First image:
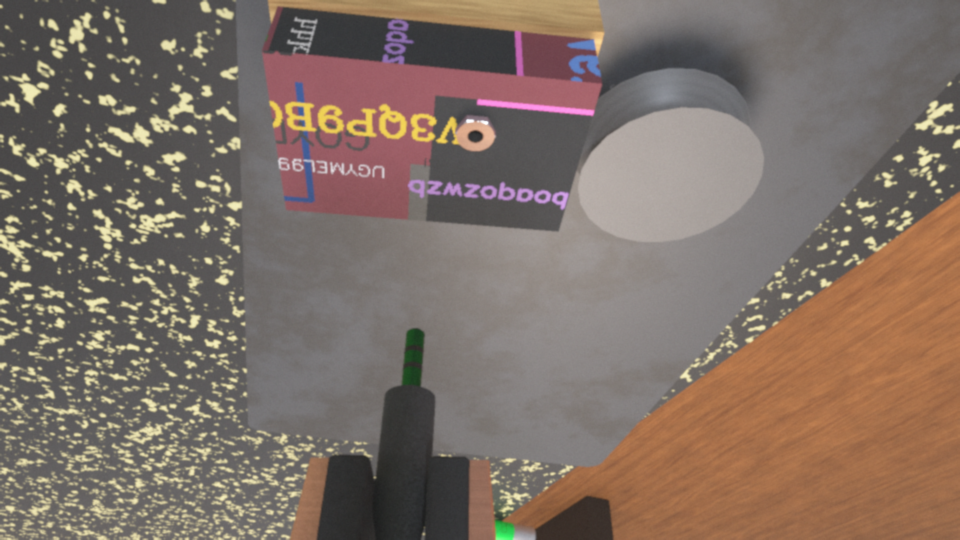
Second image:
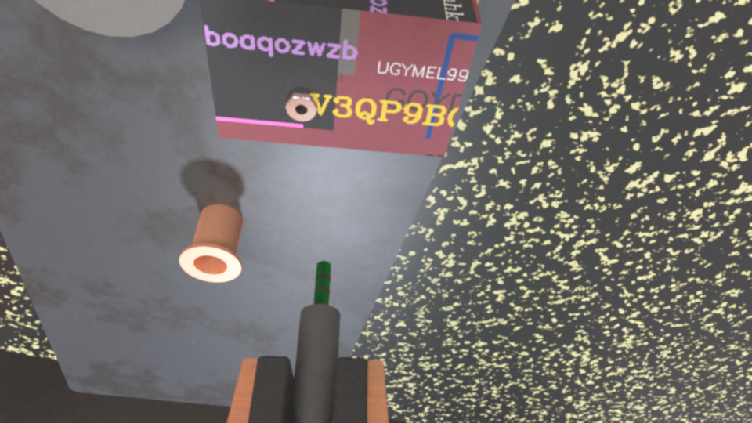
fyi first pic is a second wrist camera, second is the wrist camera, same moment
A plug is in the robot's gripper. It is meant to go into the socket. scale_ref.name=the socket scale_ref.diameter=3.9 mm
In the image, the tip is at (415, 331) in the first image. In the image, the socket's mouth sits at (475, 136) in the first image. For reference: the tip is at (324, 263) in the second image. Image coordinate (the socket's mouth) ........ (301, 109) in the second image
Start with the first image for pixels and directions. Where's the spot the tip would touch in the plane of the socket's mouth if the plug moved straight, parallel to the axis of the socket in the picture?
(430, 132)
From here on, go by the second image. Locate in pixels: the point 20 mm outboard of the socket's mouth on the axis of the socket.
(294, 153)
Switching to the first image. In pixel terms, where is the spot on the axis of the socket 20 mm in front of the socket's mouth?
(474, 194)
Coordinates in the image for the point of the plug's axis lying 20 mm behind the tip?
(407, 429)
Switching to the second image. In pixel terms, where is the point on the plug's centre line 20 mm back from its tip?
(318, 338)
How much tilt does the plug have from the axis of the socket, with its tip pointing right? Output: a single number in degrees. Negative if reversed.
0
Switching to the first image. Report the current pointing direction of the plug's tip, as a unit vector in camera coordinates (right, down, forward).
[0.01, -0.78, 0.63]
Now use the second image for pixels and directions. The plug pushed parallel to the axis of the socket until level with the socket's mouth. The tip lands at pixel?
(336, 112)
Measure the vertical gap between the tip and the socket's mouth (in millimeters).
58
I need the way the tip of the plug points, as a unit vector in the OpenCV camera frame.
[-0.01, -0.76, 0.65]
